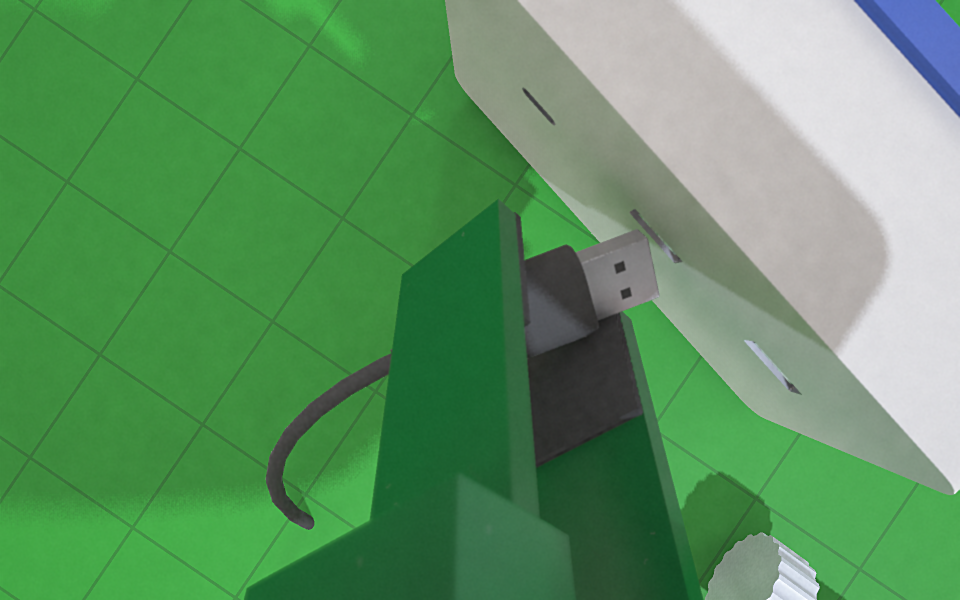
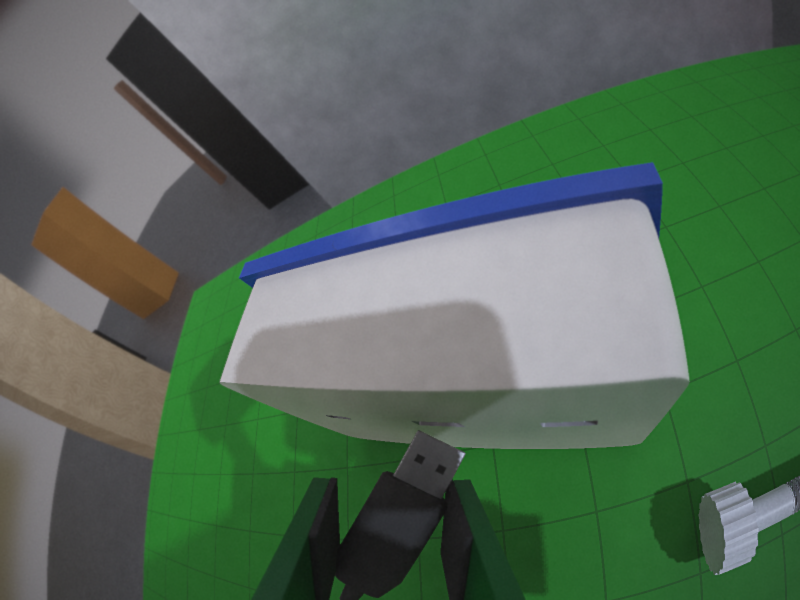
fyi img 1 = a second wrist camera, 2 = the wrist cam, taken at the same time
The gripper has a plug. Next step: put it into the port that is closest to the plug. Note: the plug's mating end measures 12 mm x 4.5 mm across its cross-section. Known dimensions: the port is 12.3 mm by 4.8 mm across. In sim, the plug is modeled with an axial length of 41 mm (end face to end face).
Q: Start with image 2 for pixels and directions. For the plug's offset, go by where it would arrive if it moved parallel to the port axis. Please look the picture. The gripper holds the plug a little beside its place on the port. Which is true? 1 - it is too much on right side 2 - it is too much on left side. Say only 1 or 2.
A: 1
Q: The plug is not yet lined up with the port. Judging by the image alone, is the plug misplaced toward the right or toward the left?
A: Toward the right
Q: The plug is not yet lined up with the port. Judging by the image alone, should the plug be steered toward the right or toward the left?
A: Toward the left
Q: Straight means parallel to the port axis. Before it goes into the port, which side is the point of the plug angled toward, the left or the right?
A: It's angled toward the right.
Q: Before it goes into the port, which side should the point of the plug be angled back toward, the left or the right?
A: It should be angled back toward the left.
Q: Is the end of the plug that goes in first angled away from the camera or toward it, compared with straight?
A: toward
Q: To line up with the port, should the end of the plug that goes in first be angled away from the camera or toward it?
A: away
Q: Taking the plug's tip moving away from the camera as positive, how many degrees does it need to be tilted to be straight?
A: 8°
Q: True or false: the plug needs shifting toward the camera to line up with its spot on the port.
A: False
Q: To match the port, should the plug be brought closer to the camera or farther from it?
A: Farther
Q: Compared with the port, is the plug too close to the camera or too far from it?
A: Too close
